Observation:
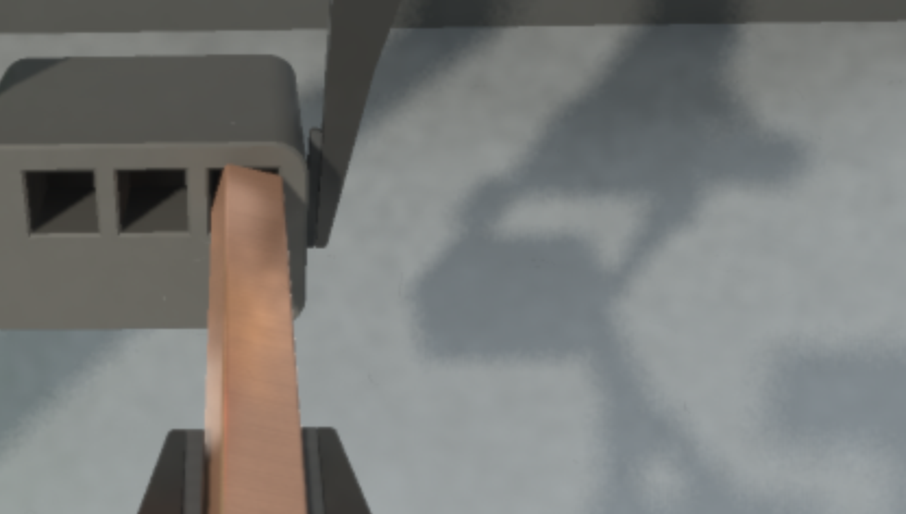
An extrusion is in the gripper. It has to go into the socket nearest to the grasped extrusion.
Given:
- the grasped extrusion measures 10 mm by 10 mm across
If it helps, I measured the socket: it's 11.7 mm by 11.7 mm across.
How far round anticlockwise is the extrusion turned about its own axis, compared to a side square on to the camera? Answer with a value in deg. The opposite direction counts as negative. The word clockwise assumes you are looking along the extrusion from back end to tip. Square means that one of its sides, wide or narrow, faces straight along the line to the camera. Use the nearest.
-16
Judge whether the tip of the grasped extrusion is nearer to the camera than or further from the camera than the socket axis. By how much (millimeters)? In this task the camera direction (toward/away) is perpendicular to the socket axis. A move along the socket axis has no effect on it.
Nearer, 1.4 mm
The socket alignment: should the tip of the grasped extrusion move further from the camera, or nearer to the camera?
Further
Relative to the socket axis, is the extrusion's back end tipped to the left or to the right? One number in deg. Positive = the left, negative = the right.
0
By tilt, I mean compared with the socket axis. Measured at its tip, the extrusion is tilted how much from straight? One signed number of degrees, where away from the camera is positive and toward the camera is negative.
-4°
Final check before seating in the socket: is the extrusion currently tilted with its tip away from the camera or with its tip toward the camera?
It is tilted with its tip 4° toward the camera.
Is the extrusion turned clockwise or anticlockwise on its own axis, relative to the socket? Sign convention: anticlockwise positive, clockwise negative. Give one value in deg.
-16
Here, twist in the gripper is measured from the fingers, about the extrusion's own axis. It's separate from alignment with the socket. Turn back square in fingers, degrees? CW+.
-16°
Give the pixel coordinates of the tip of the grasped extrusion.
[246, 195]
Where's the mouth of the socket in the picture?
[244, 201]
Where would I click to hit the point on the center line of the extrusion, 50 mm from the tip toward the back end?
[250, 374]
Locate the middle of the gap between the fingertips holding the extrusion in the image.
[251, 438]
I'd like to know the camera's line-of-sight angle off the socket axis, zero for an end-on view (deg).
25°
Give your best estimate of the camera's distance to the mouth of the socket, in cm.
19.9 cm
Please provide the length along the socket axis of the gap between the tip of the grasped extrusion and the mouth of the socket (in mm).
0.6 mm
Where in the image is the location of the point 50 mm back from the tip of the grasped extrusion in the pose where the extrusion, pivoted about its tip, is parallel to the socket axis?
[248, 353]
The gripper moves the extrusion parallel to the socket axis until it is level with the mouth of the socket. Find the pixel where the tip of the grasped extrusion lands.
[246, 194]
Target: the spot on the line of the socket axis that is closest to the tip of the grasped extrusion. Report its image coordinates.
[244, 203]
